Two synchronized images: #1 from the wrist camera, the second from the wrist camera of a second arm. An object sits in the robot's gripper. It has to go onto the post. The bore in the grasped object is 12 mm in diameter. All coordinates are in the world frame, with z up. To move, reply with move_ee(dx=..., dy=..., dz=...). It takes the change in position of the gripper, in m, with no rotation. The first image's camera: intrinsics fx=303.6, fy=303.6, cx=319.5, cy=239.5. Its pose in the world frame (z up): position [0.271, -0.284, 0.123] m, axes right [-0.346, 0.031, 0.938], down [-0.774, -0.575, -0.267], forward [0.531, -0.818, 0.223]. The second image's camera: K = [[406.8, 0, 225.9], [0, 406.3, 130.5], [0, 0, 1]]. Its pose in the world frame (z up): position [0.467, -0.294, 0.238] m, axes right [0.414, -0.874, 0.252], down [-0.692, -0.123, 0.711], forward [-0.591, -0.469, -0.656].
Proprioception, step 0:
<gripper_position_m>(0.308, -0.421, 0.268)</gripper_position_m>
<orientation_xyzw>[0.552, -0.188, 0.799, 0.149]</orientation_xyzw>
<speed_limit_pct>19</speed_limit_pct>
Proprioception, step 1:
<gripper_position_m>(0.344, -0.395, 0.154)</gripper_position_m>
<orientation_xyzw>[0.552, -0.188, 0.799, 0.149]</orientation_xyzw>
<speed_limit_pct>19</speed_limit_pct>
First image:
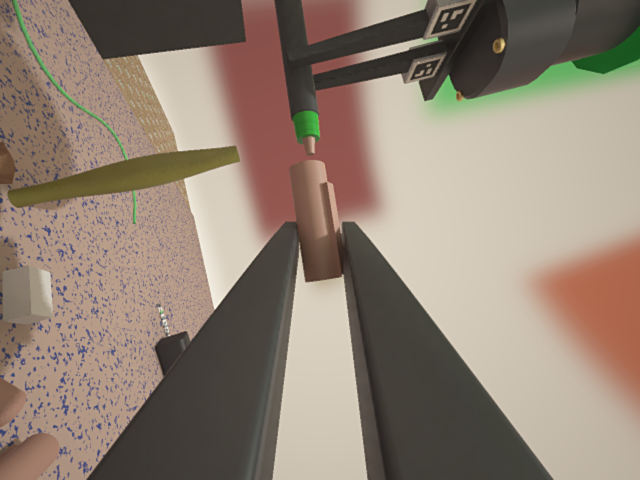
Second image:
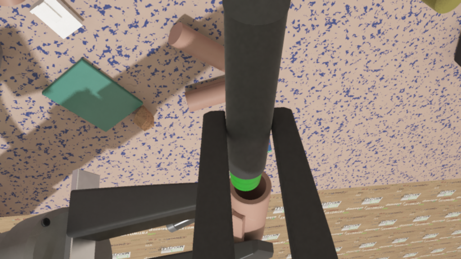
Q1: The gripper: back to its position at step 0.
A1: move_ee(dx=-0.036, dy=-0.026, dz=0.114)
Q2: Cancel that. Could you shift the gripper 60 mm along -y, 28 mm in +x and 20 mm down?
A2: move_ee(dx=0.028, dy=-0.060, dz=-0.020)
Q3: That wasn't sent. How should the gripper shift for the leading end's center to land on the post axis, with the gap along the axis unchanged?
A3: move_ee(dx=-0.002, dy=0.002, dz=0.002)
